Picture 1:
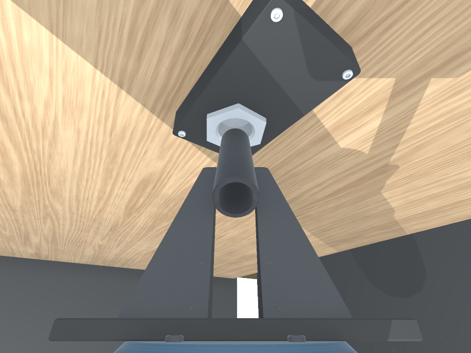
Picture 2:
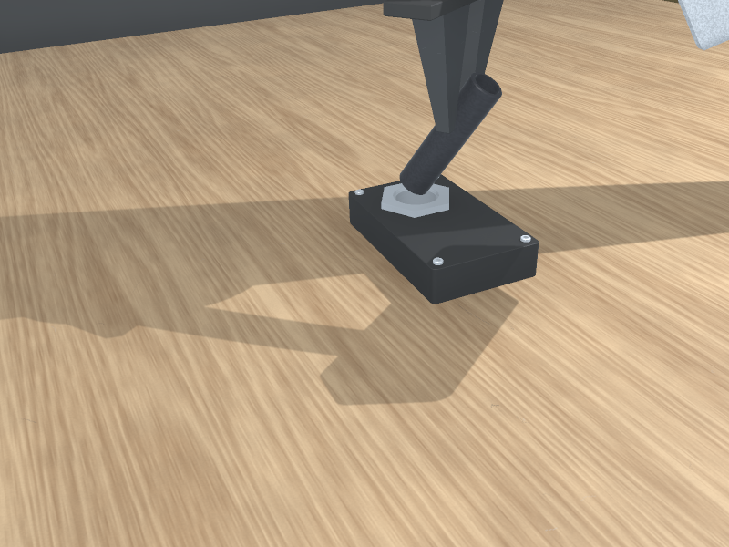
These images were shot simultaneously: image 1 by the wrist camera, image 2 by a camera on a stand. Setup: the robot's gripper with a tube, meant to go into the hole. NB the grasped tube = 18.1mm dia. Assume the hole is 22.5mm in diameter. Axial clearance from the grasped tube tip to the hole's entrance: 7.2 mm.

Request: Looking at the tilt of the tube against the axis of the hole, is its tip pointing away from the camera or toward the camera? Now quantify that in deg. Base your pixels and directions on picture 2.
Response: away, 17 degrees

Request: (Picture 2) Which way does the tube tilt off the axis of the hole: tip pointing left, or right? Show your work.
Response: Tip at (413, 182)
50 mm back along its center line: (463, 116)
If it were straight, that would be at (413, 93)
The difference has a component of 49.0 px right
At about 1.96 px/mm, that's 49.0 / 1.96 = 25.0 mm
Its rear end leans asin(25.0 / 50) = 30° that way, so its tip points left
Final answer: left

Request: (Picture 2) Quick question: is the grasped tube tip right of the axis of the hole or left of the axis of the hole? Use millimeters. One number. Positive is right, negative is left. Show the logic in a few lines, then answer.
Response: Tip at (413, 182), hole at (415, 194)
Gap along the axis ≈ 7.2 mm
Pushed straight in, it lands at (413, 194)
Its miss has a component of 2.2 px left
Scale that way ≈ 1.8 px/mm
Offset = 2.2 / 1.8 = 1.2 mm
Final answer: -1.2
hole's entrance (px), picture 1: (235, 132)
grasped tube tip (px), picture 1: (235, 142)
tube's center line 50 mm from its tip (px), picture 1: (235, 174)
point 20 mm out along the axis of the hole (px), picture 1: (235, 157)
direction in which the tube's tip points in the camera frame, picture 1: [0.00, -0.42, 0.91]
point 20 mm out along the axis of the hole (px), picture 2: (415, 161)
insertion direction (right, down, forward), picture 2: [0.03, 0.86, 0.50]
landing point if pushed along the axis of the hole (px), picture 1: (235, 133)
